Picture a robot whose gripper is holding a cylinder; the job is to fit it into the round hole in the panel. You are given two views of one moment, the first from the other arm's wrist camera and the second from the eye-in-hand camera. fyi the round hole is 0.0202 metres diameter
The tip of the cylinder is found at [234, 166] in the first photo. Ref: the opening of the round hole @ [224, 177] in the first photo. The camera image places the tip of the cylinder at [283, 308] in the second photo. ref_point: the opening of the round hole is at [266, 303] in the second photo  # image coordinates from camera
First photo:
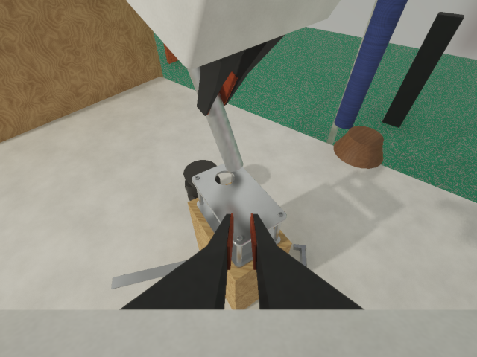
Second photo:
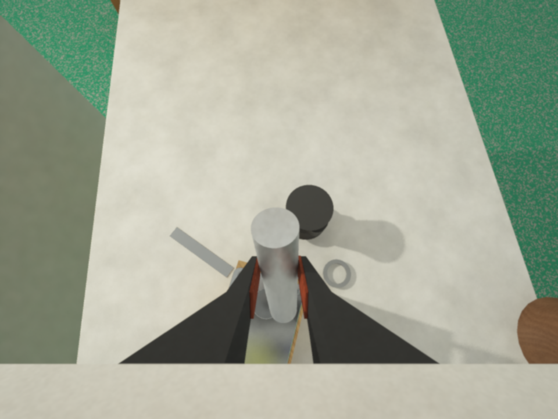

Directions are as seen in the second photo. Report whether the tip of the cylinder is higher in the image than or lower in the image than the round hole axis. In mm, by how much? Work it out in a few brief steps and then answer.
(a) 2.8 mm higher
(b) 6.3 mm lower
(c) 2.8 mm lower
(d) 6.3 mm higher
Tip at [283, 308], round hole at [266, 303]
Gap along the axis ≈ 9.2 mm
Pushed straight in, it lands at [283, 307]
Its miss has a component of 4.2 px toward the bottom of the picture
Scale that way ≈ 1.5 px/mm
Offset = 4.2 / 1.5 = 2.8 mm
Final answer: c

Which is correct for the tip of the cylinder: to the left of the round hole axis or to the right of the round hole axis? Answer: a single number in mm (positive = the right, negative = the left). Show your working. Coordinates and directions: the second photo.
Tip at [283, 308], round hole at [266, 303]
Gap along the axis ≈ 9.2 mm
Pushed straight in, it lands at [283, 307]
Its miss has a component of 16.9 px to the right
Scale that way ≈ 1.41 px/mm
Offset = 16.9 / 1.41 = 12.0 mm
Final answer: 12.0

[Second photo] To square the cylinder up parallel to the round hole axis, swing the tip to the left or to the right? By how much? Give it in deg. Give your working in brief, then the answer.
Tip at [283, 308]
50 mm back along its center line: [280, 279]
If it were straight, that would be at [285, 316]
The difference has a component of 4.4 px to the left
At about 1.97 px/mm, that's 4.4 / 1.97 = 2.2 mm
Its tail end leans asin(2.2 / 50) = 3° that way, so its tip points to the right
Final answer: 3 degrees left

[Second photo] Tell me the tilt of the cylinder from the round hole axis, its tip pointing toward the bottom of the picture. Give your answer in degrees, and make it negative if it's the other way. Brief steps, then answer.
Tip at [283, 308]
50 mm back along its center line: [280, 279]
If it were straight, that would be at [285, 316]
The difference has a component of 36.7 px toward the top of the picture
At about 2.08 px/mm, that's 36.7 / 2.08 = 17.6 mm
Its tail end leans asin(17.6 / 50) = 21° that way, so its tip points toward the bottom of the picture
Final answer: 21
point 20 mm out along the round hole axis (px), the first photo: [224, 163]
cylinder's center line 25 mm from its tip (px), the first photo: [227, 144]
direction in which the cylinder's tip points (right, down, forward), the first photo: [0.28, 0.80, 0.53]
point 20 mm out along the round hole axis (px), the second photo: [264, 305]
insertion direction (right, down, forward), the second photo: [0.00, 0.29, 0.96]
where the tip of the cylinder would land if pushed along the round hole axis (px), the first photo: [234, 172]
